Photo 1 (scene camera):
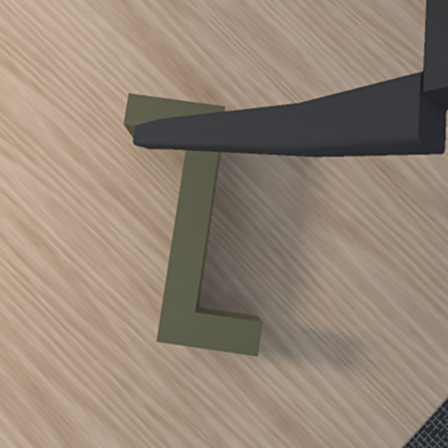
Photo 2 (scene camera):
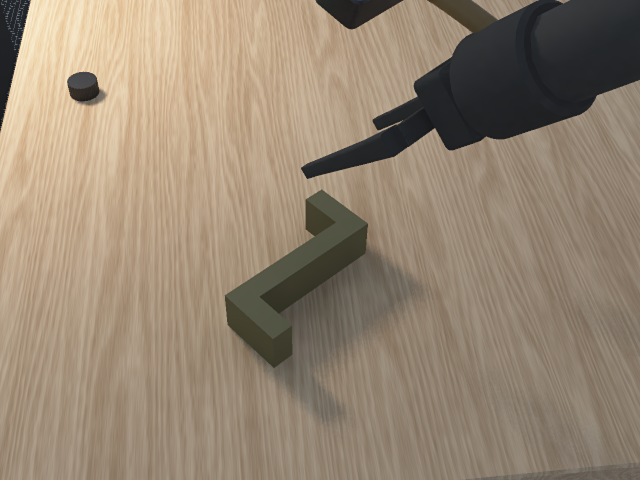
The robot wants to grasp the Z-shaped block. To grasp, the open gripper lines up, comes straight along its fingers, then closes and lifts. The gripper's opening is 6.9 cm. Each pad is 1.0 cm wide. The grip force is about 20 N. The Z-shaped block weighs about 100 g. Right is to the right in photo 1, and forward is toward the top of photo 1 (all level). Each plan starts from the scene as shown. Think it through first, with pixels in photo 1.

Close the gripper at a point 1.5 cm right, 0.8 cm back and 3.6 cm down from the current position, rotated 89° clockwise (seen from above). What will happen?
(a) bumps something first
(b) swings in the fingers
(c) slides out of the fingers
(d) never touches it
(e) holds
Open fingertips: (124, 91) and (265, 100)
Their height above the table: 5.5 cm
Way in: clear.
Between the pads: nothing. They close 2.6 cm to the side of it.
Answer: d

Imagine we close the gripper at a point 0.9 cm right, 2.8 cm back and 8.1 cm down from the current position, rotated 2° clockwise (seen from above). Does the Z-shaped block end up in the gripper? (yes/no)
Open fingertips: (180, 218) and (195, 102)
Their height above the table: 1.0 cm
Way in: a finger hits the Z-shaped block at (208, 220).
Answer: no

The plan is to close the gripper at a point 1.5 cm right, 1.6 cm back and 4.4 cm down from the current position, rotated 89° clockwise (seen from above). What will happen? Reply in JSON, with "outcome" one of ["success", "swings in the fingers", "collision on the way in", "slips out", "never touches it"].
Open fingertips: (126, 113) and (263, 122)
Their height above the table: 4.7 cm
Way in: clear.
Between the pads: nothing. They close 1.5 cm short of it.
Answer: {"outcome": "never touches it"}

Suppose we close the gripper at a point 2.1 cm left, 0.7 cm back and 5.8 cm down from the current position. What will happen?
Open fingertips: (123, 174) and (136, 49)
Their height above the table: 3.3 cm
Way in: clear.
The fingers overlap it by 0.6 cm from their tips.
Width at the pads: 1.7 cm
Once gripped, the pads press on it head-on.
Weight: about 100 g
Center of mass: (193, 224)
The pads can hold that.
Answer: It's held firmly, and lifts cleanly.

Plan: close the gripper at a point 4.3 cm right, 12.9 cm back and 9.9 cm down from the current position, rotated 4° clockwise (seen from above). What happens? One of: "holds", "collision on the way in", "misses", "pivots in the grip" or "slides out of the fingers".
Open fingertips: (238, 392) and (255, 275)
Their height above the table: -0.8 cm
Way in: a finger hits the table at (282, 277).
Answer: collision on the way in
